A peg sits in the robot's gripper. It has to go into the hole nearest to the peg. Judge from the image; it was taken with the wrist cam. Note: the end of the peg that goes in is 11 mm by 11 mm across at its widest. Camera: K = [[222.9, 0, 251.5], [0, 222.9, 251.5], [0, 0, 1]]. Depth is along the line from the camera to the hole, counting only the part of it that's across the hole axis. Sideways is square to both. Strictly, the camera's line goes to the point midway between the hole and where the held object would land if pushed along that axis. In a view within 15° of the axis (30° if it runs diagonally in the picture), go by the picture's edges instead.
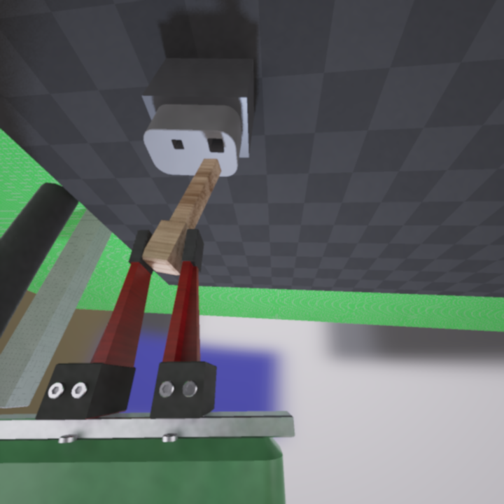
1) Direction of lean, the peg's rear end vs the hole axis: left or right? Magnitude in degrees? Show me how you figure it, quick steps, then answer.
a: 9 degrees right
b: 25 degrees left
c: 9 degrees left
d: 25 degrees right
Tip at (213, 164)
50 mm back along its center line: (185, 219)
If it were straight, that would be at (199, 220)
The difference has a component of 14.1 px left
At about 1.77 px/mm, that's 14.1 / 1.77 = 8.0 mm
Its rear end leans asin(8.0 / 50) = 9° that way, so its tip points right
Final answer: c
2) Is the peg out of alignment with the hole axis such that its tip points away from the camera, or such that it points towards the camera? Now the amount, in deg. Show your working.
Tip at (213, 164)
50 mm back along its center line: (185, 219)
If it were straight, that would be at (199, 220)
The difference has a component of 3.0 px away from the camera
At about 0.99 px/mm, that's 3.0 / 0.99 = 3.0 mm
Its rear end leans asin(3.0 / 50) = 3° that way, so its tip points towards the camera
Final answer: 3 degrees towards
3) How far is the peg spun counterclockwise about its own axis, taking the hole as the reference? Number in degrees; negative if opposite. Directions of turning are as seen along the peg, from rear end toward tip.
8
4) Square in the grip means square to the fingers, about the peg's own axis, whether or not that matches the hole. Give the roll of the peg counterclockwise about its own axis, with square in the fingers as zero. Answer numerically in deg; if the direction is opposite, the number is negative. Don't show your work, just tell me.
8
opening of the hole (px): (216, 145)
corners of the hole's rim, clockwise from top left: (206, 138), (222, 138), (224, 153), (209, 152)
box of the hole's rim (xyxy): [206, 138, 224, 153]
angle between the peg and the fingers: 15 degrees
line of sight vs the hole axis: 36 degrees
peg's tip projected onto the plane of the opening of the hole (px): (216, 149)
